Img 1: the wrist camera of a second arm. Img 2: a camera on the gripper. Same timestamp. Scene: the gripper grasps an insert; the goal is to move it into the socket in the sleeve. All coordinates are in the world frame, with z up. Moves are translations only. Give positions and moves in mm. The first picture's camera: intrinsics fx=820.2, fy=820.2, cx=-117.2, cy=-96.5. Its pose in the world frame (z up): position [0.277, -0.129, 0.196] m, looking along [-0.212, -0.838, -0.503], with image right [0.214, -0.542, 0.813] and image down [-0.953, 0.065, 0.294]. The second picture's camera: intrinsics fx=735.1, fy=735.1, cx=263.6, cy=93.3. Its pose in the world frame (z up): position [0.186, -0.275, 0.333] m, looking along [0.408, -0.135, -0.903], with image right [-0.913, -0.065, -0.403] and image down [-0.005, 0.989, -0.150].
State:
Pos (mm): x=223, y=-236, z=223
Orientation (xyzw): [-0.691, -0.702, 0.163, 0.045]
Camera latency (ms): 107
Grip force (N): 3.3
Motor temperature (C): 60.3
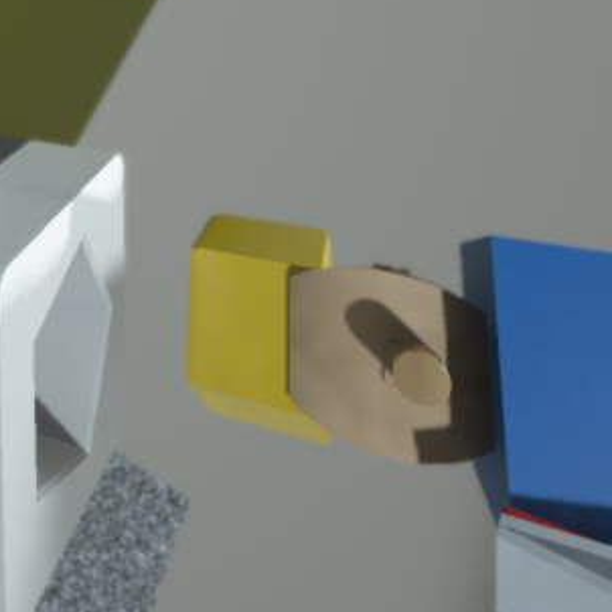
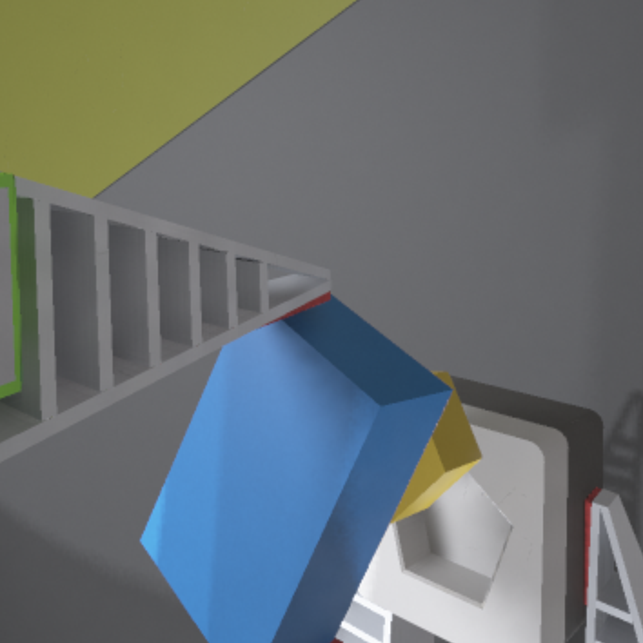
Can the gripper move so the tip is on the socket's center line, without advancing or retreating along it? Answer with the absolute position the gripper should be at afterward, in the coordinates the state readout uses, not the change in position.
x=223, y=-217, z=223
